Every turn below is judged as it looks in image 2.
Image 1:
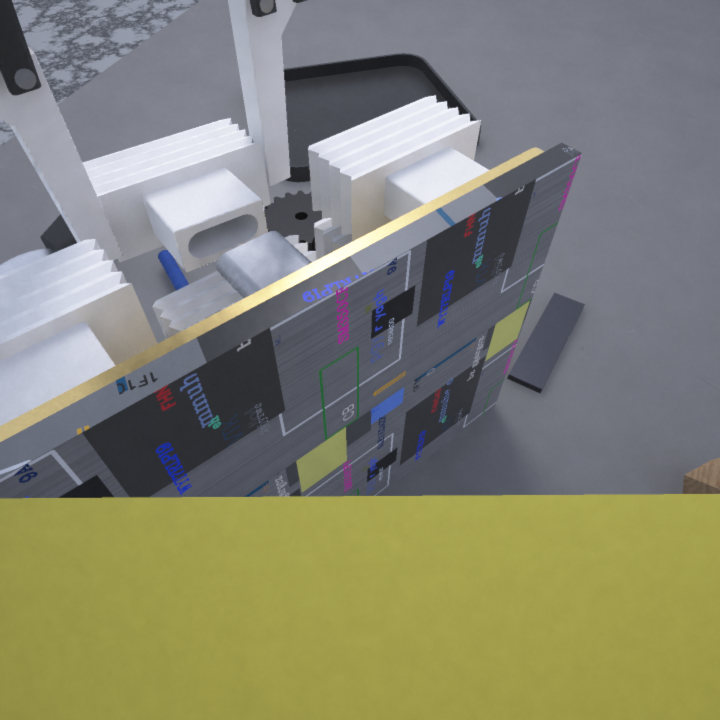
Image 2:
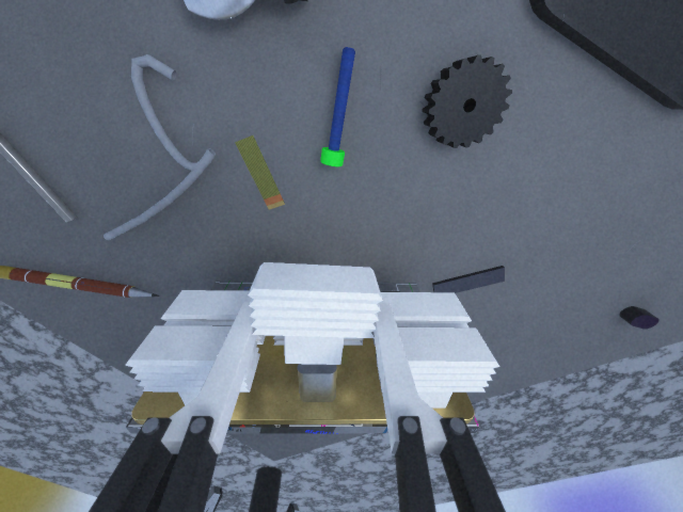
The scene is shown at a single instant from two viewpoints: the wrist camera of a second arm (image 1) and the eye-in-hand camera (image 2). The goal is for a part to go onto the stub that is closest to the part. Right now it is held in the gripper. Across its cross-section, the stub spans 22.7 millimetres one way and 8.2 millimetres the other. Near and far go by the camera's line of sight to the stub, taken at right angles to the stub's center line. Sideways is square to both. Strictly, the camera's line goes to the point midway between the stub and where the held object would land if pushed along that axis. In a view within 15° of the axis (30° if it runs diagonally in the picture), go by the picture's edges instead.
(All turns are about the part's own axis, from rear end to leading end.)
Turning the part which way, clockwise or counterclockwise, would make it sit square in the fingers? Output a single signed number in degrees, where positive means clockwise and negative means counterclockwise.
2
